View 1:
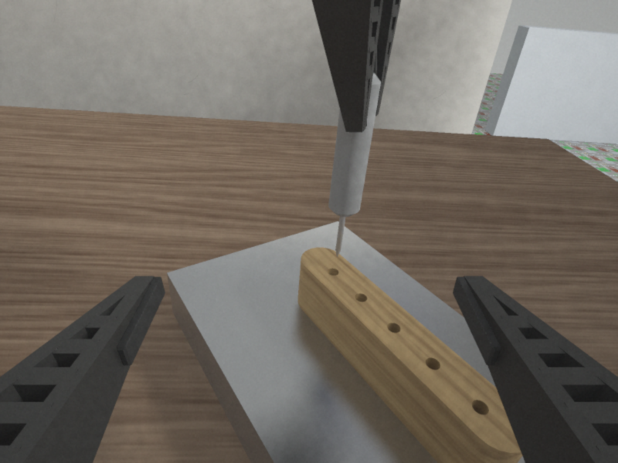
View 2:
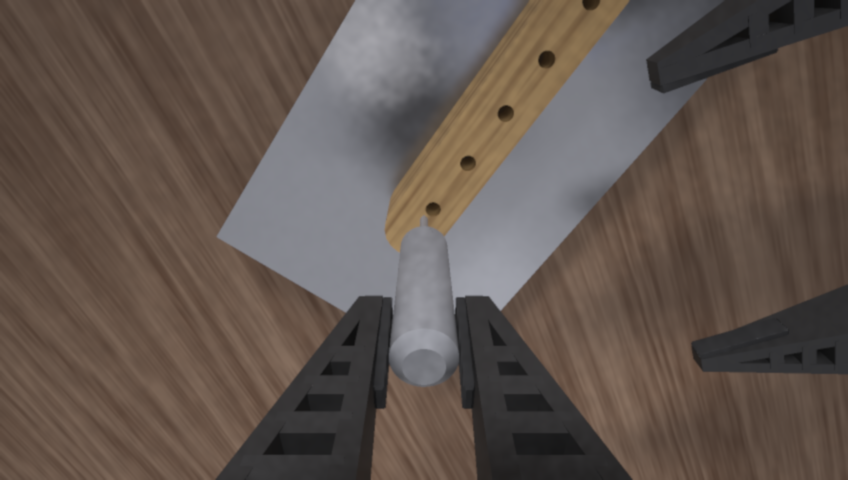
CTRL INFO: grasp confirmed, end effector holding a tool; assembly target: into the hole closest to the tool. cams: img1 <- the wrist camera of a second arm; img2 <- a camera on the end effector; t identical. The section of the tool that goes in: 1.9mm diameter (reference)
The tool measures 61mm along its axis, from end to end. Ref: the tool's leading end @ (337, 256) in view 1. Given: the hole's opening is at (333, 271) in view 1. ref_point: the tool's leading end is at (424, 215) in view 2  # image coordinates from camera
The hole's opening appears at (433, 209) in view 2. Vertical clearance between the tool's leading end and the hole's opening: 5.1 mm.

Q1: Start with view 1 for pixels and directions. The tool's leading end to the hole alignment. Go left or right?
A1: left
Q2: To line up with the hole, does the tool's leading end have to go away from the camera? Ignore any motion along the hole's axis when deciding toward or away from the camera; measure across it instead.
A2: no
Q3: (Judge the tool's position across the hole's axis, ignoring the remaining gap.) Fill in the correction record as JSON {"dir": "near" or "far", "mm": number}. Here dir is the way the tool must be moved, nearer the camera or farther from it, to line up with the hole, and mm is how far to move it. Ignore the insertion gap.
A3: {"dir": "near", "mm": 2.3}
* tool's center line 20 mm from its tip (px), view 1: (344, 207)
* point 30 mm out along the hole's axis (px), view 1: (343, 196)
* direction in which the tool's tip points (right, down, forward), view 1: [-0.07, 0.84, 0.54]
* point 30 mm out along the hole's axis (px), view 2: (435, 257)
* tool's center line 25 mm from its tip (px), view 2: (424, 257)
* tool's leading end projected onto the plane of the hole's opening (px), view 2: (424, 209)
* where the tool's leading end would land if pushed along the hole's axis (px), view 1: (335, 268)
